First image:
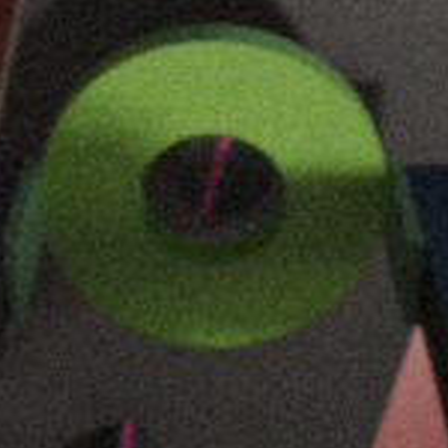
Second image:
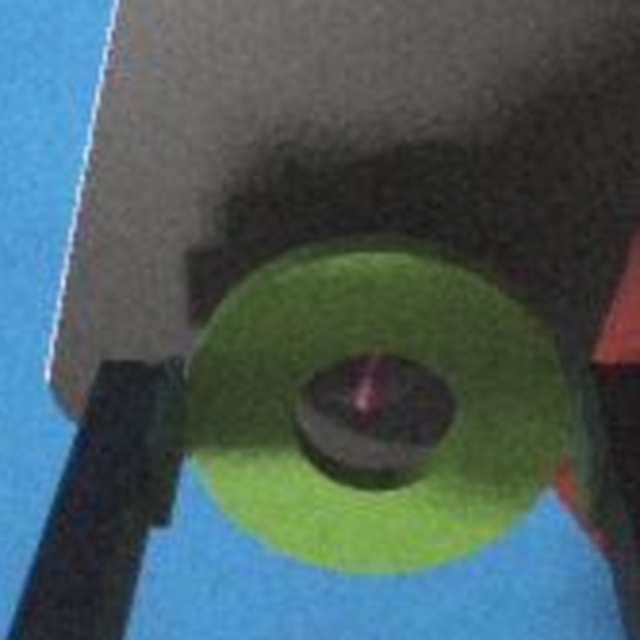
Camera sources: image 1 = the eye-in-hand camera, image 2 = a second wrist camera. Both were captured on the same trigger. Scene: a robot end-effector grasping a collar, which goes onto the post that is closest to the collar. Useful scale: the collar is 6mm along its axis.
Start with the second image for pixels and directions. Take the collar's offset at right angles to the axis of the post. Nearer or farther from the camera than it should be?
farther
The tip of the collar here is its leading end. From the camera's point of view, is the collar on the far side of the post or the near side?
The far side
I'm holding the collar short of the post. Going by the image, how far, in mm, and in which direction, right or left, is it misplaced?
2 mm, right
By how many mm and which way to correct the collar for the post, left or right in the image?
2 mm left
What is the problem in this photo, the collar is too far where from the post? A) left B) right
B
